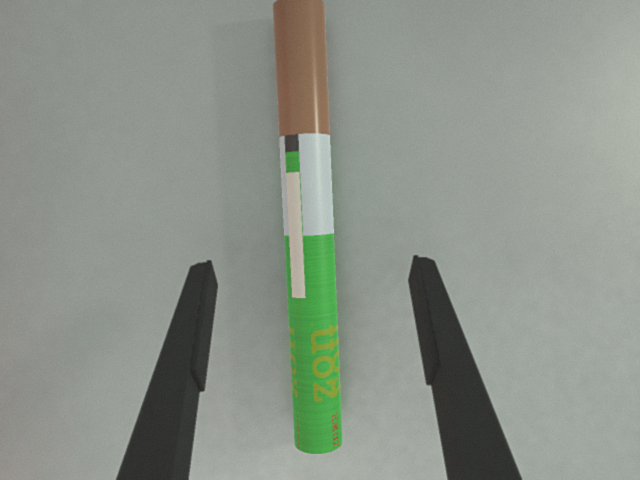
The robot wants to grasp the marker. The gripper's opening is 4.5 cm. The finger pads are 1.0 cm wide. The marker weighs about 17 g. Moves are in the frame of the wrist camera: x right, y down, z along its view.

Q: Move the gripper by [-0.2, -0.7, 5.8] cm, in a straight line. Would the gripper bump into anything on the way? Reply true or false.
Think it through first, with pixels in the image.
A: Path of the gripper's tip: [313, 269] to [310, 238]
Height above the table: 5.4 cm to -0.5 cm
After 5.2 cm, a finger hits the table at [380, 248].
Answer: true
